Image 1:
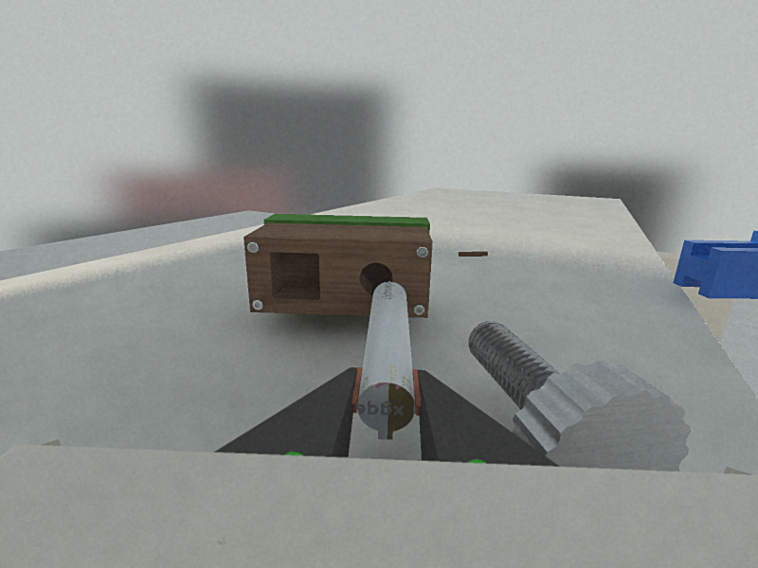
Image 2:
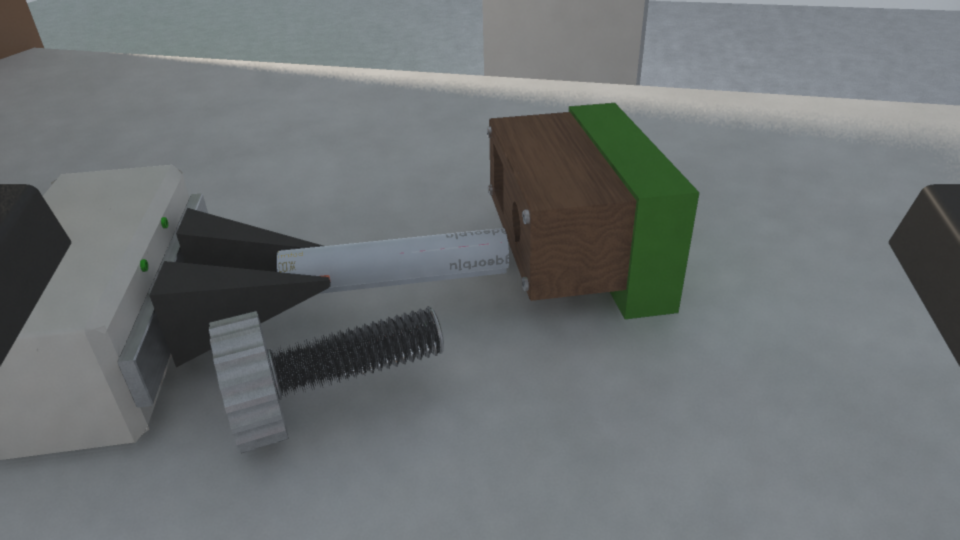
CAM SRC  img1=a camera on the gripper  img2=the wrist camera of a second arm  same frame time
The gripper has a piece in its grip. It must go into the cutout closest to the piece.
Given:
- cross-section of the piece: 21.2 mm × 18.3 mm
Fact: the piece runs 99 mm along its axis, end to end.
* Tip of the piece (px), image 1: (389, 297)
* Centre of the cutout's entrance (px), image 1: (376, 278)
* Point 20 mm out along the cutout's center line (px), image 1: (374, 290)
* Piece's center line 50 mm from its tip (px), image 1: (388, 338)
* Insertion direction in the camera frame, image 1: [0.04, -0.32, 0.95]
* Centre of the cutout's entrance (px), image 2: (516, 221)
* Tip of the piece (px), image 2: (505, 248)
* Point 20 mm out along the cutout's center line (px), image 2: (472, 226)
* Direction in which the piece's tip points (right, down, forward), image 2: [0.99, -0.11, 0.11]
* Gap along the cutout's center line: 7 mm
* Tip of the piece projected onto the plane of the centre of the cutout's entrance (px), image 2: (519, 246)
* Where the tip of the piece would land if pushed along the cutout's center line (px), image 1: (389, 293)
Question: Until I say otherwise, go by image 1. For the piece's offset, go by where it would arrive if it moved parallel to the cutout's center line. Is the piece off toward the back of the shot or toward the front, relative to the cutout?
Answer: Toward the back
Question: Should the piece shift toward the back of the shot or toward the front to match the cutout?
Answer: Toward the front
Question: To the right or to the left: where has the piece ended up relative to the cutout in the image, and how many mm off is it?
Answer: To the right, 8 mm
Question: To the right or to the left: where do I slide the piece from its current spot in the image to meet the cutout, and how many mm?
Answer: To the left, 8 mm
